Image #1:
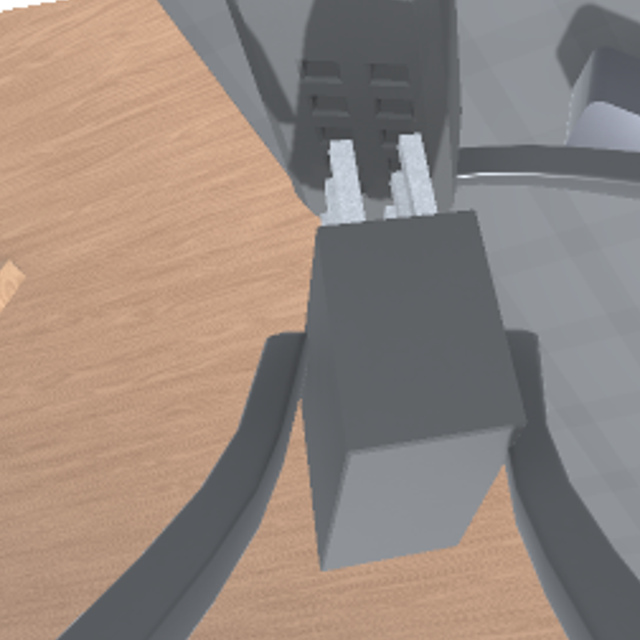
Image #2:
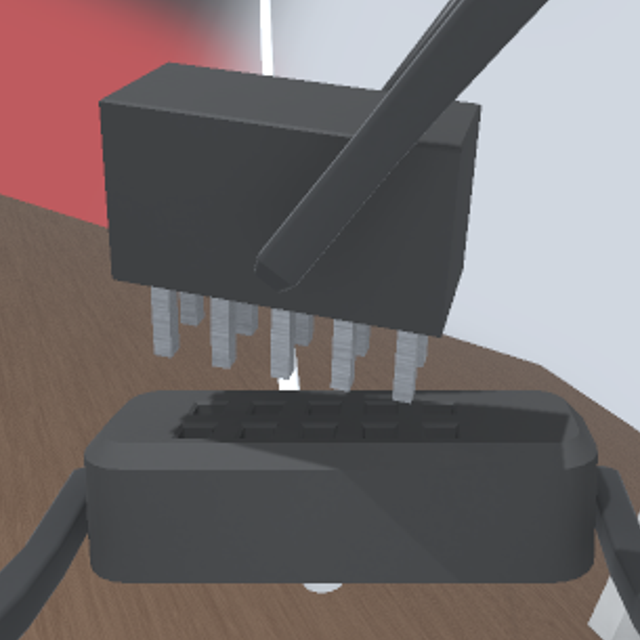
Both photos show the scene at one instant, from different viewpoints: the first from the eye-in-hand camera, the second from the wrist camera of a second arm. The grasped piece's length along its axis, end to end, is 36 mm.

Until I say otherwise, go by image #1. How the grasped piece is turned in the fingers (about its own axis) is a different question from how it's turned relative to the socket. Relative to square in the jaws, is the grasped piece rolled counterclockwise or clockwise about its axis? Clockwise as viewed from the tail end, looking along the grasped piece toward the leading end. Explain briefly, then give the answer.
Across its leading end, its midline runs from [321, 217] to [402, 209]
Square in the fingers, that would run from [321, 221] to [403, 205]
So it's rolled about 10° clockwise
So: Clockwise
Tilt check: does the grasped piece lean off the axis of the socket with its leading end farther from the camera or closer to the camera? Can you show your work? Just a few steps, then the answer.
If it were straight, the grasped piece would be seen about 67° from end-on
It's seen about 61° from end-on
Its tail end leans 67 - 61 = 6° closer to the camera, so its leading end points farther from the camera
So: Farther
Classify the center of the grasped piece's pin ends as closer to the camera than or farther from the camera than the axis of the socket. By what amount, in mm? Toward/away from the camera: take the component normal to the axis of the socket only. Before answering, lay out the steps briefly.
Image #1: leading end at [362, 213], socket at [367, 138]
Image #2: leading end at [292, 356], socket at [320, 418]
Let g be the gap along the axis, d the offset away from image #1's camera, and s the offset to the right in image #1
s ≈ 0.7 mm
In image #1 it looks 9.4 mm out along the axis: 0.89 g + 0.45 d = 9.4
In image #2 it looks -3.6 mm across the axis (right is positive): -0.97 d - 0.26 s = -3.6
Solving: g = 8.8 mm, d = 3.5 mm
So: Farther, 3.5 mm
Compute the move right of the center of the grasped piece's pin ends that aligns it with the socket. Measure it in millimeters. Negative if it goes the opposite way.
-0.7
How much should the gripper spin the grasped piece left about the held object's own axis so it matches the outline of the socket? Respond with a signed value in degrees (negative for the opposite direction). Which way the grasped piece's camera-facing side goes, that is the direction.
11
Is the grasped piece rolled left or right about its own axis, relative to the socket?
Right
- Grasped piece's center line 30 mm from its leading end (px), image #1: [403, 454]
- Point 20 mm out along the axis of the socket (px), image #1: [346, 289]
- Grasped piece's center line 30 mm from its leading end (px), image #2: [297, 145]
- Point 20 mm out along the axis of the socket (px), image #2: [318, 273]
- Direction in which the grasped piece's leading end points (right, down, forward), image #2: [-0.07, 0.91, 0.41]
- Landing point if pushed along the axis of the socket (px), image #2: [293, 419]
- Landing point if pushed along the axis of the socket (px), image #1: [370, 151]
